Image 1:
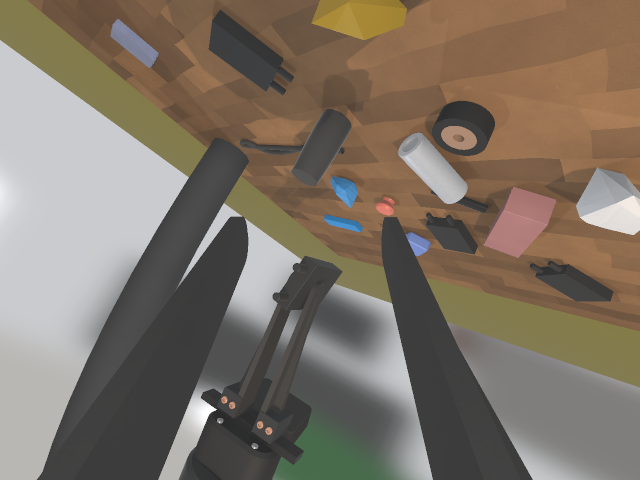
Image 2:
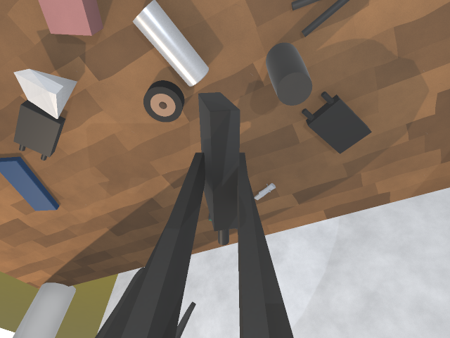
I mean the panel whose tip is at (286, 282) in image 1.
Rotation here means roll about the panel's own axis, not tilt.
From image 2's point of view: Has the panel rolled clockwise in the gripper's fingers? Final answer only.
no
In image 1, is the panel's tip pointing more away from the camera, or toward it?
toward
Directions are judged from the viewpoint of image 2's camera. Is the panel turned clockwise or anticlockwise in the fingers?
anticlockwise
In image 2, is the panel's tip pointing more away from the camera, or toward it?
away
